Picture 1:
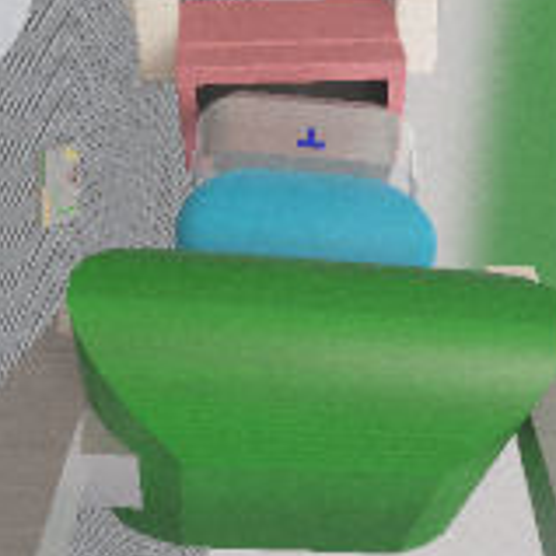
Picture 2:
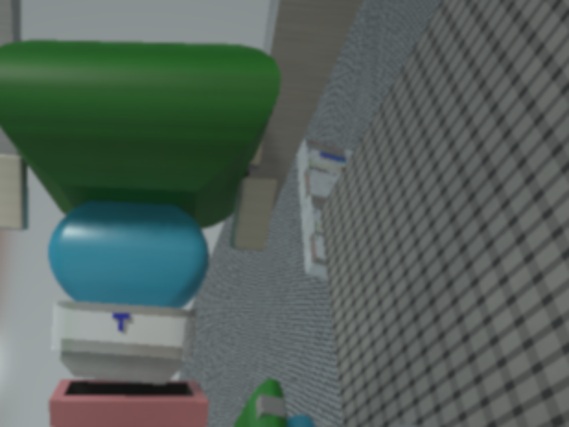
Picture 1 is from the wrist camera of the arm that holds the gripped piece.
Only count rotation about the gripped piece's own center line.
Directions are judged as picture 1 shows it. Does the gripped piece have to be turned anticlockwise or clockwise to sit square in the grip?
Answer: anticlockwise
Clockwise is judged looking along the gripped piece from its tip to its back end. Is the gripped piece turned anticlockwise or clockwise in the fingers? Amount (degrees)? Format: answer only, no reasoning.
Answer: anticlockwise, 6°
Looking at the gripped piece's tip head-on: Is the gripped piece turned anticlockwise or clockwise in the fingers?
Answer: anticlockwise
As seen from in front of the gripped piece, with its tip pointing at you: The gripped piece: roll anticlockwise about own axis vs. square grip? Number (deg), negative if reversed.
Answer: 6
